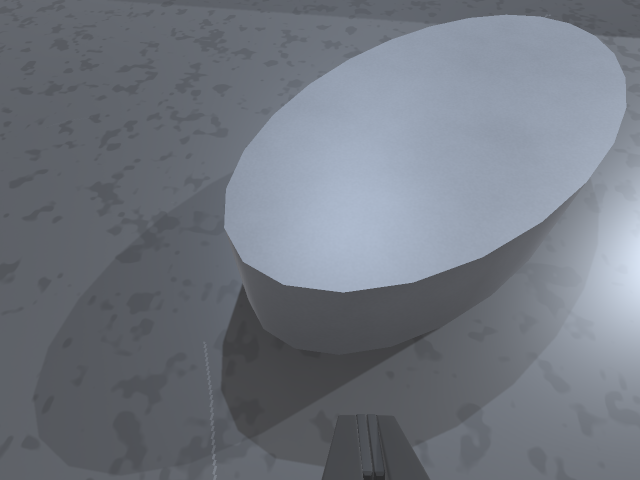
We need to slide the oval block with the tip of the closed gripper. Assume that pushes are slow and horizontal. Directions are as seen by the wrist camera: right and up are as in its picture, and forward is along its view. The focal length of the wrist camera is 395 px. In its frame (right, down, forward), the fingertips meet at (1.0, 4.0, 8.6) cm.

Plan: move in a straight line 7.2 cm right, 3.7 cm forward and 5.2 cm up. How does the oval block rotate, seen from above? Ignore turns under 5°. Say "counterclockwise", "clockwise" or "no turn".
no turn
